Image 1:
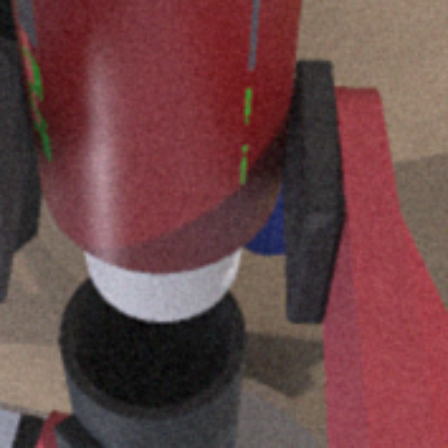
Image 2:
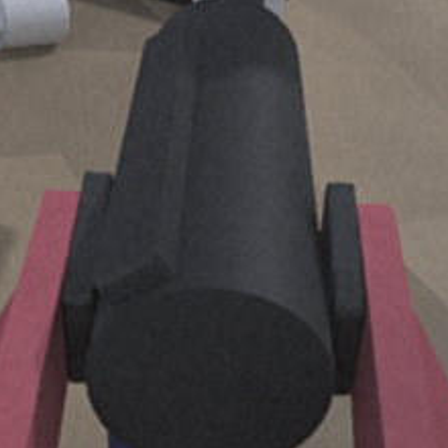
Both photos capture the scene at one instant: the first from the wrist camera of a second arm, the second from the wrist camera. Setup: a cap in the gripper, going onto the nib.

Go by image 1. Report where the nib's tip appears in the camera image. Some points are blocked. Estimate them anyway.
[164, 299]

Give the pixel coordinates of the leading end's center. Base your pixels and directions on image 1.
[152, 334]

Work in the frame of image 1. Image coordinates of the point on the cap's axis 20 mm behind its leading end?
[155, 407]

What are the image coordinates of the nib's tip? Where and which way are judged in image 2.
[238, 22]

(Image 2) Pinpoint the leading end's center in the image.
[224, 65]

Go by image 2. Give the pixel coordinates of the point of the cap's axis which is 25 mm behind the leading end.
[220, 168]

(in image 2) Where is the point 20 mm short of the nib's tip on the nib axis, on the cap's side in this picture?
[237, 89]

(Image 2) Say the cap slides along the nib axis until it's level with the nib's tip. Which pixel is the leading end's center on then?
[226, 30]

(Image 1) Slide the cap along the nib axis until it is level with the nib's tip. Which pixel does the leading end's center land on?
[150, 284]

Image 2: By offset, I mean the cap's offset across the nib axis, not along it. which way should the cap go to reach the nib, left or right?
right

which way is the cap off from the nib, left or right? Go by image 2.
left

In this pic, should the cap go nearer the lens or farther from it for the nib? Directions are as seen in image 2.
Nearer

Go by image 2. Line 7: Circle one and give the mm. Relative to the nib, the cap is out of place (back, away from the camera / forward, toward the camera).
Back, away from the camera, 1 mm
